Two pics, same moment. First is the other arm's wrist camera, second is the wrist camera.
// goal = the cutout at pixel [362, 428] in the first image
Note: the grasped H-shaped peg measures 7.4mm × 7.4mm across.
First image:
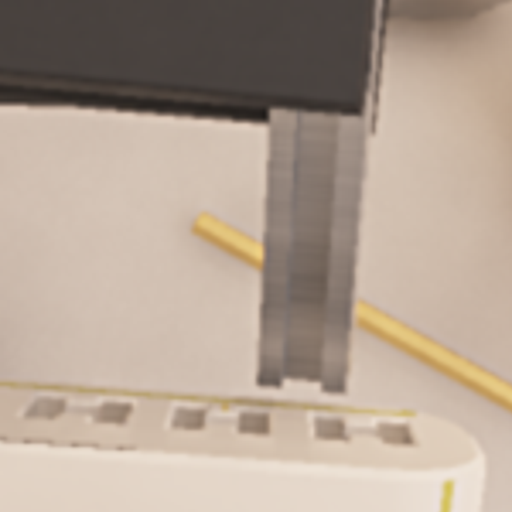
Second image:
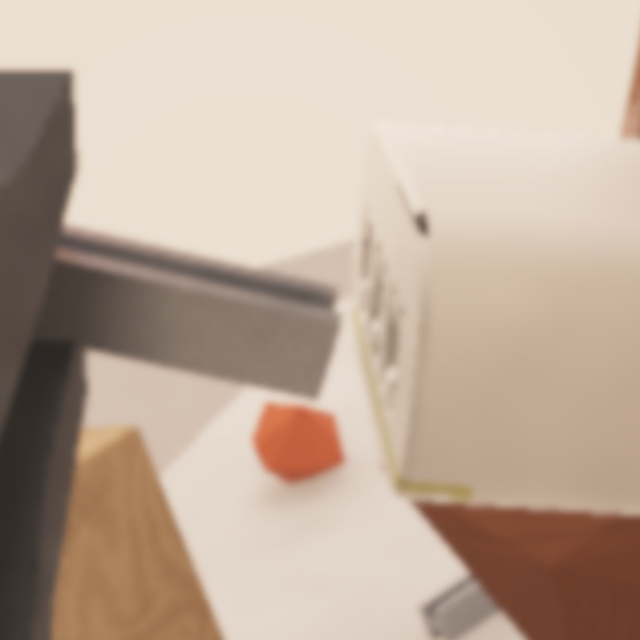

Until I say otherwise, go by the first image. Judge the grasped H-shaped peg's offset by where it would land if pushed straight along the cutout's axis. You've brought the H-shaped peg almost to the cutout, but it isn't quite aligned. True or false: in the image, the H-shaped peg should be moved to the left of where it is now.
False

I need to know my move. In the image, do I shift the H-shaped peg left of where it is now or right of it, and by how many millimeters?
Right of it, 5.1 mm

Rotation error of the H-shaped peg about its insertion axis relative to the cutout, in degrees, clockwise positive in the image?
+7

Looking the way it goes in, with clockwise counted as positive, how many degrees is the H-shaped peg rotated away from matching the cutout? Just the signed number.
+7

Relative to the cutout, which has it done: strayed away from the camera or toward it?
away

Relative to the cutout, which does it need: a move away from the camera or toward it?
toward

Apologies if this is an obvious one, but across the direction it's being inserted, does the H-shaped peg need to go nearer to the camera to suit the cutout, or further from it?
nearer

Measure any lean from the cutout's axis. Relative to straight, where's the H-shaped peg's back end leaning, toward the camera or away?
It's leaning toward the camera.

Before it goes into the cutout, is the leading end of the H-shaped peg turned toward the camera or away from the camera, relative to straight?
away
